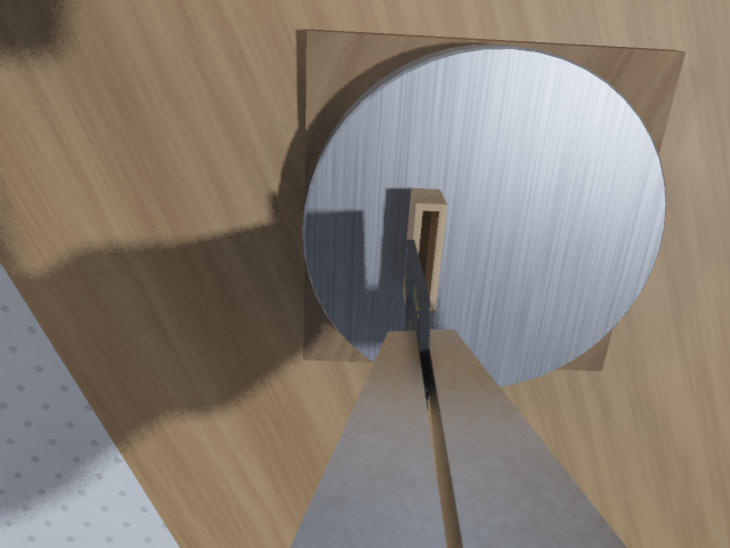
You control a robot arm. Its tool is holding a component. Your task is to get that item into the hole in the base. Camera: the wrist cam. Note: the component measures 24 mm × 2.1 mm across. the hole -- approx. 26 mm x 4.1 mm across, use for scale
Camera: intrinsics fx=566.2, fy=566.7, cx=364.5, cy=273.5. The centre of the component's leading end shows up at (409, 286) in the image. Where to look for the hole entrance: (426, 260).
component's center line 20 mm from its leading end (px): (417, 327)
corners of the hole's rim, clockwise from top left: (422, 210), (439, 211), (429, 306), (413, 306)
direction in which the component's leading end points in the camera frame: [-0.01, -0.41, 0.91]
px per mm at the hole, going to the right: 4.0
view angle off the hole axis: 24 degrees
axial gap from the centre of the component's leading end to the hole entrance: 9.1 mm
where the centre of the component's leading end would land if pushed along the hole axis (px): (406, 271)
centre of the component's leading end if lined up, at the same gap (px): (430, 275)
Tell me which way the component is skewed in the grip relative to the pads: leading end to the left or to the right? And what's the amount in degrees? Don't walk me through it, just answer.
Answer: 0 degrees
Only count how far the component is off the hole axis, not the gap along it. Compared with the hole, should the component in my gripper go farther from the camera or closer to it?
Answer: It should go closer to the camera.
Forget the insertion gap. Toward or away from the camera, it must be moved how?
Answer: Toward the camera
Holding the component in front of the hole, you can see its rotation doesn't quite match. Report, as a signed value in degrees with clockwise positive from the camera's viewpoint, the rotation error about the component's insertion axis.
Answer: -5 degrees
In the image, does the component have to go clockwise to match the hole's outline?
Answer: Yes.
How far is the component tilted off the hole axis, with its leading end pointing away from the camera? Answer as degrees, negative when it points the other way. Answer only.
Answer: 0
